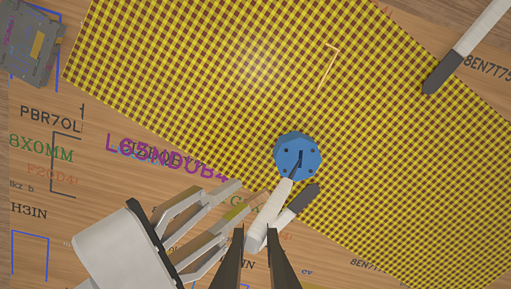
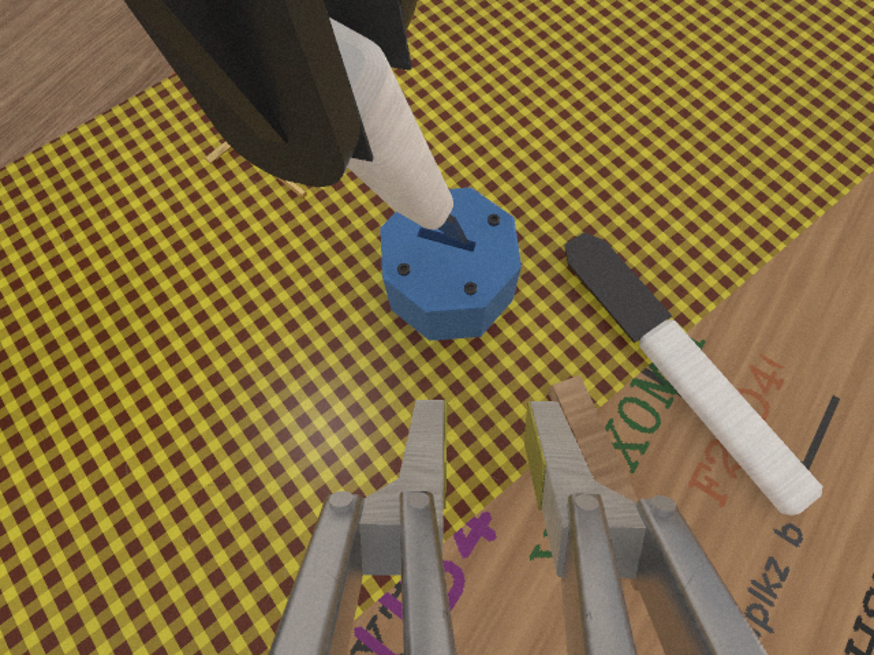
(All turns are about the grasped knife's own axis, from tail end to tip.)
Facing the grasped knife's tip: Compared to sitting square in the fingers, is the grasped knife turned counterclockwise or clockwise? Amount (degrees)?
15° counterclockwise
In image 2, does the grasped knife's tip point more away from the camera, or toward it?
away
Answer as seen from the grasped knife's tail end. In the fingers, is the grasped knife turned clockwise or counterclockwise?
clockwise
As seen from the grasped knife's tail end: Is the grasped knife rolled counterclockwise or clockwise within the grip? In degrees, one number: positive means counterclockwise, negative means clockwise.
-15
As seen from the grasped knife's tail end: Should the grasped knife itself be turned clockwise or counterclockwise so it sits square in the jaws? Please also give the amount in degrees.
15° counterclockwise
